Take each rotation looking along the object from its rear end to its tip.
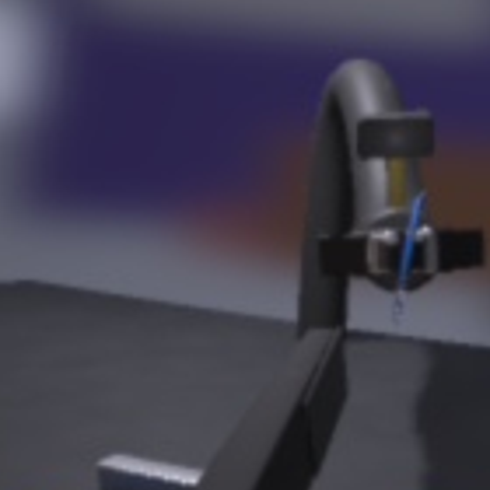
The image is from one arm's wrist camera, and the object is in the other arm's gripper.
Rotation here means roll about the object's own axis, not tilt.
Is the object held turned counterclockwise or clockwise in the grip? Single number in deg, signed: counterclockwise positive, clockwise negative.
15
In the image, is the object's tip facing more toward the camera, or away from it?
Toward
